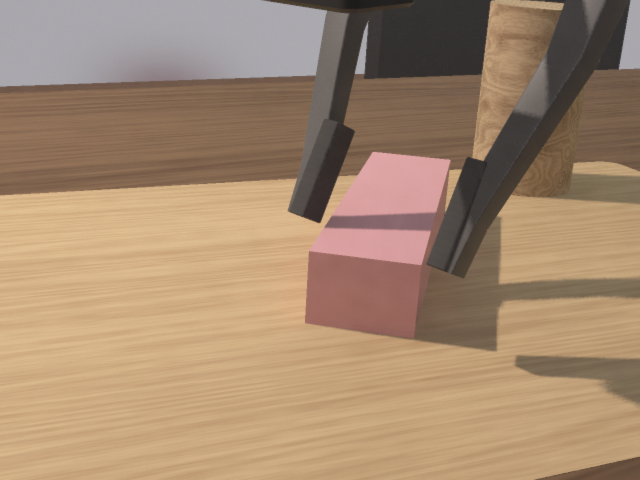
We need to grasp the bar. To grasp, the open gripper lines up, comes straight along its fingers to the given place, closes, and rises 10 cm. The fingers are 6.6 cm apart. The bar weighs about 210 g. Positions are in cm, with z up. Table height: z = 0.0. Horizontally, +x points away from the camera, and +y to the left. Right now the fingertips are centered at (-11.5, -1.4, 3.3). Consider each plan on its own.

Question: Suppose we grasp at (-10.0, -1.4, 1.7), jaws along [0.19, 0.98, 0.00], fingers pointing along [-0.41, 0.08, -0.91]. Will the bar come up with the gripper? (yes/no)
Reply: yes

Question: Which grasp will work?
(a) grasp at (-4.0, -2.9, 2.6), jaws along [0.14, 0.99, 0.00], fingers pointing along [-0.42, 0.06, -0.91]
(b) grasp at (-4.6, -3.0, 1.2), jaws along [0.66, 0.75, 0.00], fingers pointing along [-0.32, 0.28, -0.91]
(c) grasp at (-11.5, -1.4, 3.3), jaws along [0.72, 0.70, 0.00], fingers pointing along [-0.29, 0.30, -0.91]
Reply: (a)

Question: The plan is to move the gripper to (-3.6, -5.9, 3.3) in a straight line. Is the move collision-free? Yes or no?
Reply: No

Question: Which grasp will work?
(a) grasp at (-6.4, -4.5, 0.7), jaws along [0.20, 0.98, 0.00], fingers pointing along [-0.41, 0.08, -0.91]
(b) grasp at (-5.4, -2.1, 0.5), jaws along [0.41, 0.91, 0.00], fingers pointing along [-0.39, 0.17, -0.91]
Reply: (b)

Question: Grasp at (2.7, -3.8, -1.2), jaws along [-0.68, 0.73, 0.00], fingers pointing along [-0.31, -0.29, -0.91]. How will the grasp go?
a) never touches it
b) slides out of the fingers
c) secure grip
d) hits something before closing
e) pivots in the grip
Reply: d

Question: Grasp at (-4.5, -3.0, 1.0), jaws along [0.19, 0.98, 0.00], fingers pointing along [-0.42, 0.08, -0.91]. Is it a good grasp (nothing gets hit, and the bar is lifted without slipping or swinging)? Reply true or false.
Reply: true

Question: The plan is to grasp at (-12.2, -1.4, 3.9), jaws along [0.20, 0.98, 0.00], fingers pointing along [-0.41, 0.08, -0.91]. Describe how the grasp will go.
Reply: The fingers miss it, and close on air.

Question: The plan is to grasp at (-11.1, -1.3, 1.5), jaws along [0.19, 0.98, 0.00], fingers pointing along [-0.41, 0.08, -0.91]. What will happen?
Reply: It's held firmly, and lifts cleanly.

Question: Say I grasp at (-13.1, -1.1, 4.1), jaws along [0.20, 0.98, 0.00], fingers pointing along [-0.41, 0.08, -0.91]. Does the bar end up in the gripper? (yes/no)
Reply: no

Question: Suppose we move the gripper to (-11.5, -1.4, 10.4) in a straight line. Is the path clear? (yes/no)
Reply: yes

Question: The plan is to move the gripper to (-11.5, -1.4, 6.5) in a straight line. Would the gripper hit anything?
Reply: No
